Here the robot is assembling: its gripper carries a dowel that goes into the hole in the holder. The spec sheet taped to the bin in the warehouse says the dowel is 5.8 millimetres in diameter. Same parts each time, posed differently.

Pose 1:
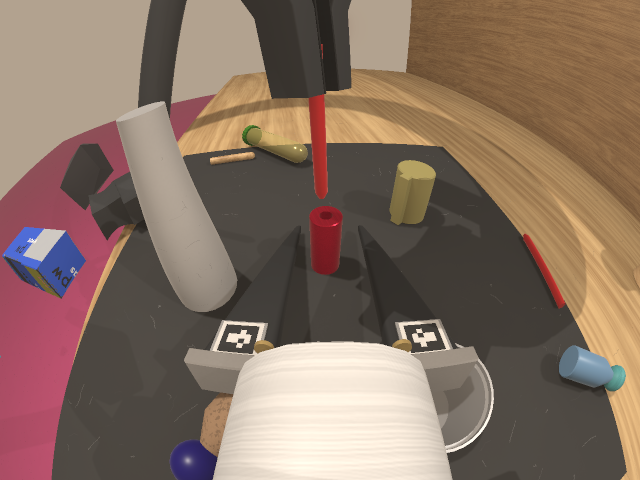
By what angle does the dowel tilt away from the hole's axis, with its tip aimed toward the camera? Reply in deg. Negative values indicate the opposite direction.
-5
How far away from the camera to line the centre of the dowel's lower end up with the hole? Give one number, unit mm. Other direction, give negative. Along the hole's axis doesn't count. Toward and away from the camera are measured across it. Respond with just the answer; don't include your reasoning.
-1.8
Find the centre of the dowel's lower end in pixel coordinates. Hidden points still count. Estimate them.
(321, 197)
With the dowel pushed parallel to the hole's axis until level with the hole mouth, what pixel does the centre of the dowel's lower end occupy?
(321, 213)
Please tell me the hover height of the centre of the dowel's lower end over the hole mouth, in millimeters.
9.1 mm

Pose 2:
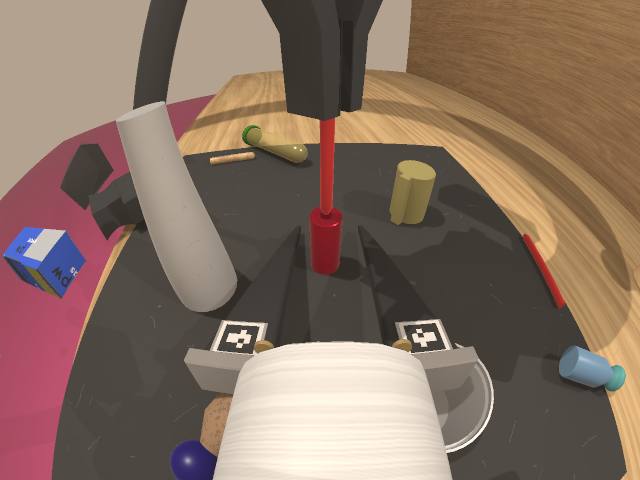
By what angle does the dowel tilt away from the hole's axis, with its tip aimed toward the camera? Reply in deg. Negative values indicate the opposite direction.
0
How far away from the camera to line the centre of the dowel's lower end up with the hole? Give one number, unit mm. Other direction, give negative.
0.0
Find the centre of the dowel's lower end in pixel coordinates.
(326, 213)
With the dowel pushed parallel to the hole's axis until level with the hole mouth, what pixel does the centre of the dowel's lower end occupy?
(326, 215)
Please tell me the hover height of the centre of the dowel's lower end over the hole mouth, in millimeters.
1.4 mm

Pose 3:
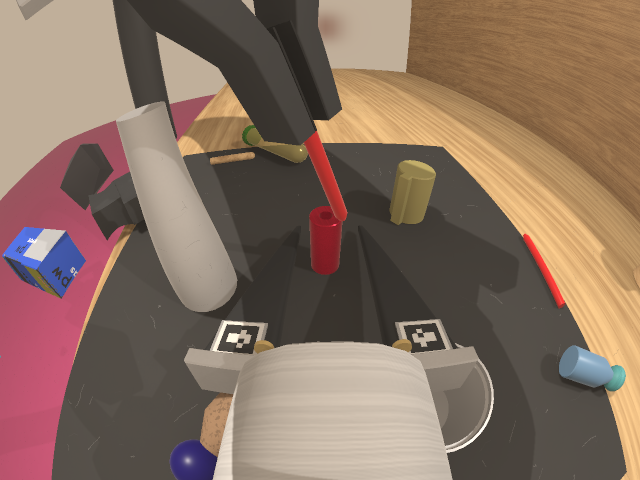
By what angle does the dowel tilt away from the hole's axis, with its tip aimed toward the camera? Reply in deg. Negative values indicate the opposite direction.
-9
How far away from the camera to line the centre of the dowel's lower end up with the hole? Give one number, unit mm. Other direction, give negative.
5.6
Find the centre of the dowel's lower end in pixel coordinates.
(342, 218)
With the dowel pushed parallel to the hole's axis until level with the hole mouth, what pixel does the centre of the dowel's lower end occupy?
(342, 223)
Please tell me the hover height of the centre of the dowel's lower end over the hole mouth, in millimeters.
2.8 mm

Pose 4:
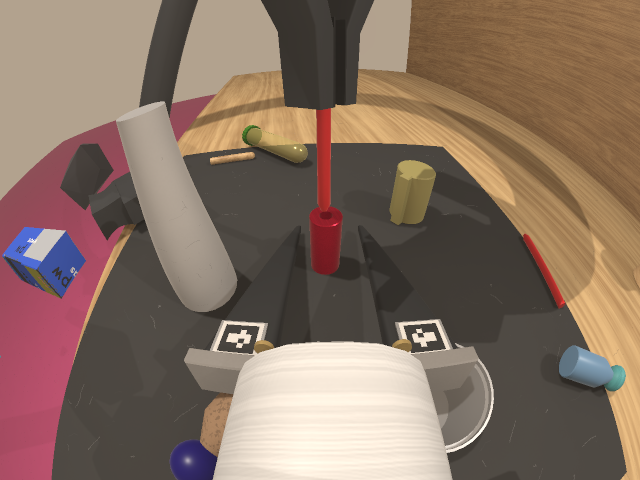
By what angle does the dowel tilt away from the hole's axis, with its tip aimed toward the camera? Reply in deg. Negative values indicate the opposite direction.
6
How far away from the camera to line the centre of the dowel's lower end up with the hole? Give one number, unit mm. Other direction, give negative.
-0.7
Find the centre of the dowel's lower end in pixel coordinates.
(324, 210)
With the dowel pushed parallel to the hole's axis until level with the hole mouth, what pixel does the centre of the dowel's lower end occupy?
(324, 214)
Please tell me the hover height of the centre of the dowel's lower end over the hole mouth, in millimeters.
2.5 mm

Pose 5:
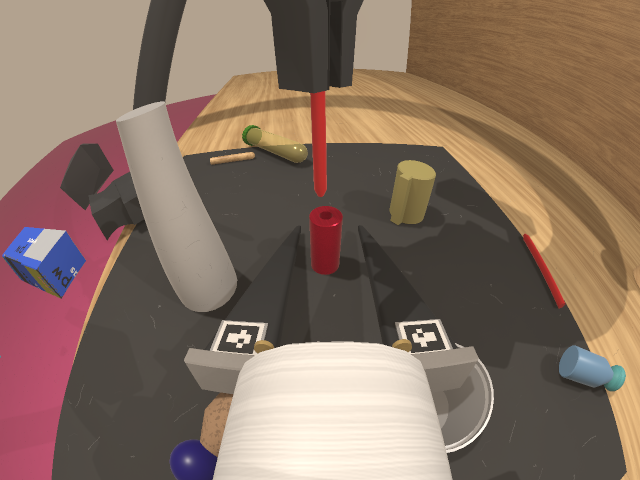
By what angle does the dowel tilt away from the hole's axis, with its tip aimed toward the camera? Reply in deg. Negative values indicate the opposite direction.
5
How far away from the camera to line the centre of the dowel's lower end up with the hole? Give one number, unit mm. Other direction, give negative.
-2.5
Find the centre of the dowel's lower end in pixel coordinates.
(320, 195)
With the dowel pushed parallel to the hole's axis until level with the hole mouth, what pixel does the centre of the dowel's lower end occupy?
(320, 212)
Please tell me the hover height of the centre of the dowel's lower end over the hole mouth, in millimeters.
9.7 mm

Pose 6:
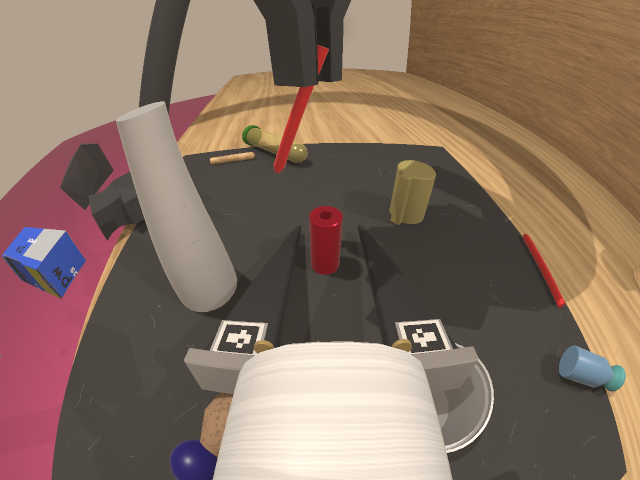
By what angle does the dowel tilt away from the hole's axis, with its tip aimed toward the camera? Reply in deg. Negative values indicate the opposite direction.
-5
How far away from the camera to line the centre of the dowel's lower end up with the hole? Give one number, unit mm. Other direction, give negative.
-24.9
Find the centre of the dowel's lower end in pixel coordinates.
(277, 171)
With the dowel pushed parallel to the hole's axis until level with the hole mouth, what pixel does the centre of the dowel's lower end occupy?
(279, 189)
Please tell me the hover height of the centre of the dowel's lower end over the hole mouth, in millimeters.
11.6 mm

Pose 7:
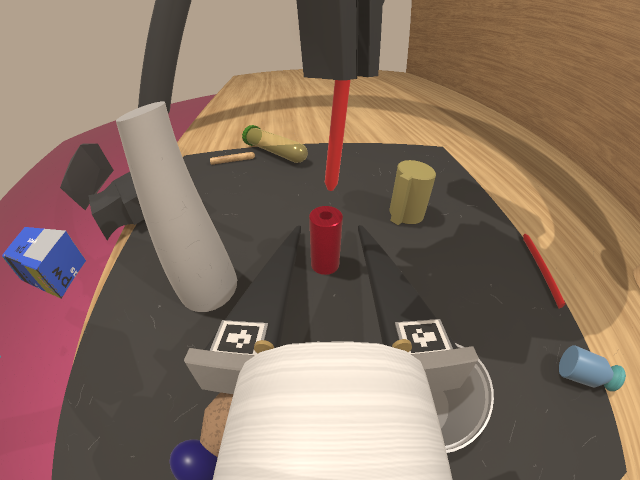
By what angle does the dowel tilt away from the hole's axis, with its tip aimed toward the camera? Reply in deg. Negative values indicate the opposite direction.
5
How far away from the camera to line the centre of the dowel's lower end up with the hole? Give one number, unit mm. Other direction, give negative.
-0.3
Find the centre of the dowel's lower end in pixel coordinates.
(330, 189)
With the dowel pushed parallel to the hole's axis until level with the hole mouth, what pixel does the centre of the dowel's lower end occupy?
(329, 215)
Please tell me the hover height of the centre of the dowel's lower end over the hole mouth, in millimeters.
14.4 mm
